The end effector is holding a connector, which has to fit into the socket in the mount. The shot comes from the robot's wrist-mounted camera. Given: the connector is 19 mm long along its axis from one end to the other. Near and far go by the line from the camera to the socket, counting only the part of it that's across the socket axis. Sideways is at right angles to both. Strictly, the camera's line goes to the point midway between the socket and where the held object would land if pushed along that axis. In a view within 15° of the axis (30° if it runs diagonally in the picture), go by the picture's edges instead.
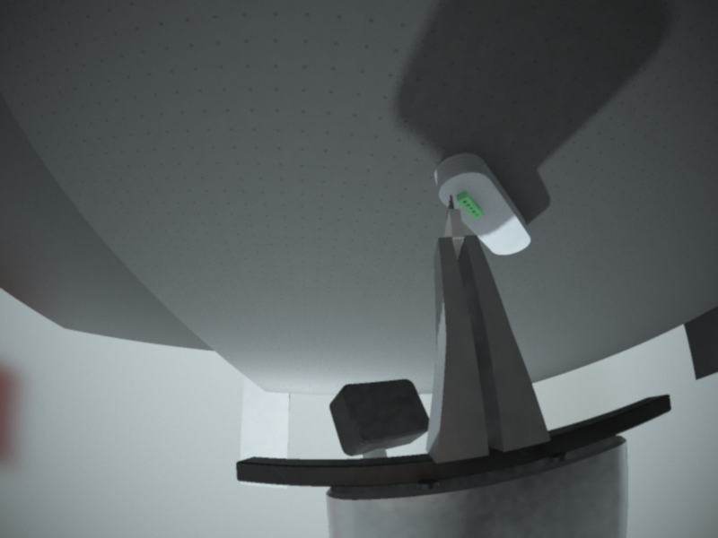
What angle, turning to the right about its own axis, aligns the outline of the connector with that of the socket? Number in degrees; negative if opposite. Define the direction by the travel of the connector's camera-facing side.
-37

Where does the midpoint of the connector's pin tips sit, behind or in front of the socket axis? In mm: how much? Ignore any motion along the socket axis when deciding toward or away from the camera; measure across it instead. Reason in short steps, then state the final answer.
Leading end at [449, 206], socket at [471, 208]
Gap along the axis ≈ 2.9 mm
Pushed straight in, it lands at [448, 199]
Its miss has a component of 13.3 px toward the viewer
Scale that way ≈ 1.66 px/mm
Offset = 13.3 / 1.66 = 8.0 mm
=> in front, 8.0 mm

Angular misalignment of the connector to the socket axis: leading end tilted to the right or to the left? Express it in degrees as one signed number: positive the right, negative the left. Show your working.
Leading end at [449, 206]
10 mm back along its center line: [452, 228]
If it were straight, that would be at [454, 230]
The difference has a component of 1.1 px to the left
At about 2.98 px/mm, that's 1.1 / 2.98 = 0.4 mm
Its rear end leans asin(0.4 / 10) = 2° that way, so its leading end points to the right
=> 2

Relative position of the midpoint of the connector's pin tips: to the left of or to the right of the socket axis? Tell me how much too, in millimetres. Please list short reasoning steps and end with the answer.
Leading end at [449, 206], socket at [471, 208]
Gap along the axis ≈ 2.9 mm
Pushed straight in, it lands at [448, 199]
Its miss has a component of 20.6 px to the left
Scale that way ≈ 2.72 px/mm
Offset = 20.6 / 2.72 = 7.6 mm
=> left, 7.6 mm
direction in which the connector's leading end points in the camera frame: [0.07, -0.84, 0.54]
